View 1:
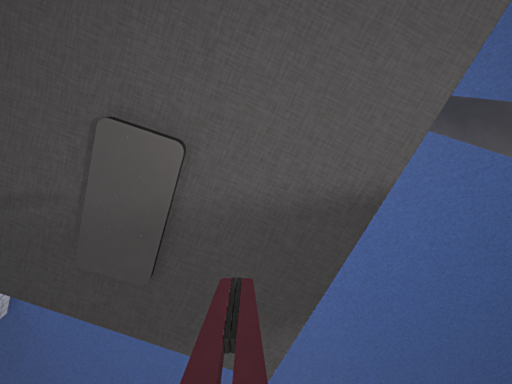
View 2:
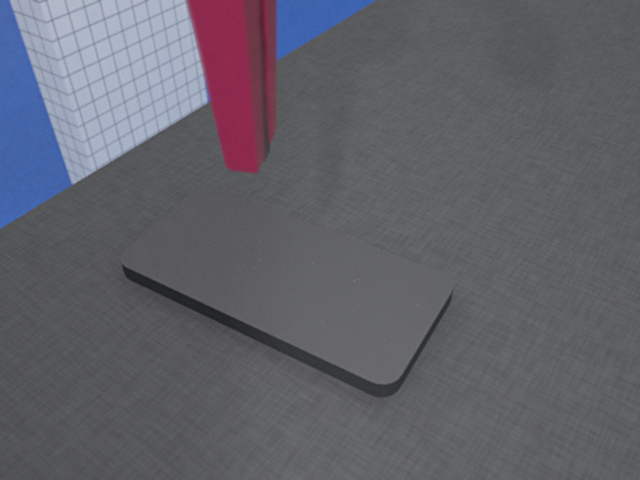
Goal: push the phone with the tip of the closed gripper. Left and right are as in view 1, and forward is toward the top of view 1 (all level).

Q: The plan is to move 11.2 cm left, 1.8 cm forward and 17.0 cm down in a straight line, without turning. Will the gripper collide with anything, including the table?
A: Yes
